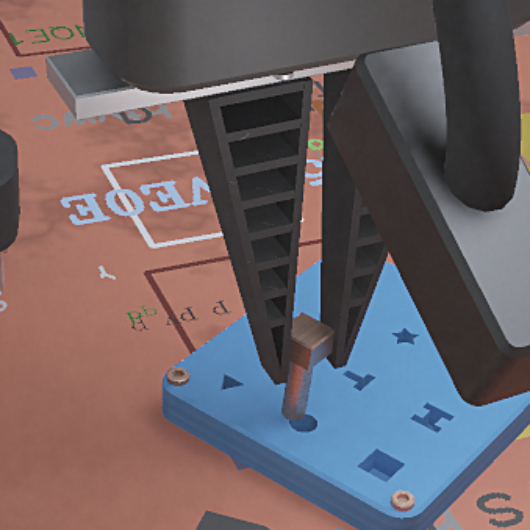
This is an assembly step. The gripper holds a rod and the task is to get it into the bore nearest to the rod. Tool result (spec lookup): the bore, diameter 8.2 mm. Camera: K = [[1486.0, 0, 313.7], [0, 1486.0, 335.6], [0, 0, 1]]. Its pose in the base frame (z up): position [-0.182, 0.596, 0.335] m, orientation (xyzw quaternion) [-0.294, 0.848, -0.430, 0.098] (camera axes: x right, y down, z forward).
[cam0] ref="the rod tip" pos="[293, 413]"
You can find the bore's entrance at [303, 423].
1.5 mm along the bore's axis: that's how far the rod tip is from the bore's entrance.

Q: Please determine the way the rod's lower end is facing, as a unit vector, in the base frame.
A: [0.04, 0.02, -1.00]

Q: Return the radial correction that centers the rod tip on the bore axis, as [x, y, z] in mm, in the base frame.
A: [-3.8, -0.2, 0.0]

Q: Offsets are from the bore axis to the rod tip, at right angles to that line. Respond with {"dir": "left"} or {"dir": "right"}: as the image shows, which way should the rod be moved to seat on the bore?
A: {"dir": "right"}

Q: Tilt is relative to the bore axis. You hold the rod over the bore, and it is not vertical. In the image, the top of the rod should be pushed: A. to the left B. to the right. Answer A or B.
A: A

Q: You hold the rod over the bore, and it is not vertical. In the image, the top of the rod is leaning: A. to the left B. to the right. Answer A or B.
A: B

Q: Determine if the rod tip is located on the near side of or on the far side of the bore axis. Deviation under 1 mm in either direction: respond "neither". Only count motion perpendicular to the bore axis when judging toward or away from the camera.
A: far side

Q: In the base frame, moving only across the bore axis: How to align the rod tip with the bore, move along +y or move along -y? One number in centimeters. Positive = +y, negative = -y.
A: 0.0

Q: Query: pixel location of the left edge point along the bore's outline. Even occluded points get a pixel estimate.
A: [289, 421]

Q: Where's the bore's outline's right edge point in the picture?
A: [317, 424]

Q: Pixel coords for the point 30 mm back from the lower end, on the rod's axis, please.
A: [306, 332]

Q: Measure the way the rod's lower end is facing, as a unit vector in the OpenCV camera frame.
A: [-0.13, 0.78, 0.61]

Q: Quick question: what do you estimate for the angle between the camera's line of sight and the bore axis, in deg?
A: 49°

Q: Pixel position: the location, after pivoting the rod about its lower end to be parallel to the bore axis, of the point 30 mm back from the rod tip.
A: [301, 331]

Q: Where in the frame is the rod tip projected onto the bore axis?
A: [304, 419]

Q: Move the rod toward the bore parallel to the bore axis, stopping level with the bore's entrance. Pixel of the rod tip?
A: [292, 417]

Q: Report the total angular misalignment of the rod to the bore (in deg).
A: 3°
